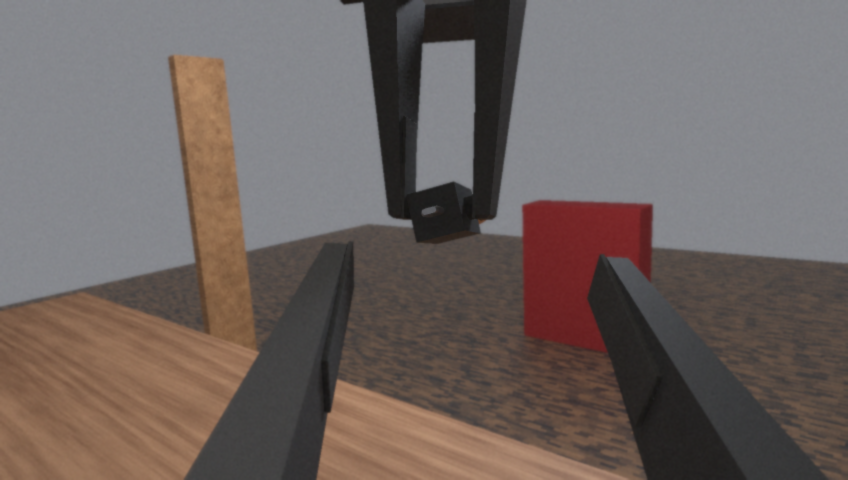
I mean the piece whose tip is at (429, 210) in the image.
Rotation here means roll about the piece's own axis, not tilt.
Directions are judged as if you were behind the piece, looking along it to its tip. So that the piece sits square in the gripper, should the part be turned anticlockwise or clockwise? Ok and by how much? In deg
14° anticlockwise
